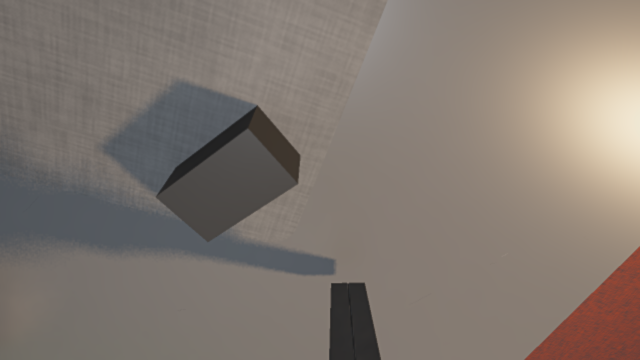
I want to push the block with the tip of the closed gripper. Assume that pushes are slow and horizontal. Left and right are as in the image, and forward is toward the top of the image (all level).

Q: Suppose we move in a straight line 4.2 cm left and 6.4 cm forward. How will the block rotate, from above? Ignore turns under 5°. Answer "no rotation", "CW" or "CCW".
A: CCW

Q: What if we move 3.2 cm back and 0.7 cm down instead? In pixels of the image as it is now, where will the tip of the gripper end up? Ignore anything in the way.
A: [344, 325]
